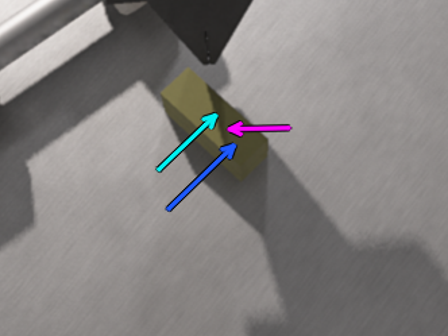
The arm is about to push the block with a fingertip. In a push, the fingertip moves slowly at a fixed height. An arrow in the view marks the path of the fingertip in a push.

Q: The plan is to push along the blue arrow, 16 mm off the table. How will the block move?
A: It slides, and turns counterclockwise by about 25° (seen from above).
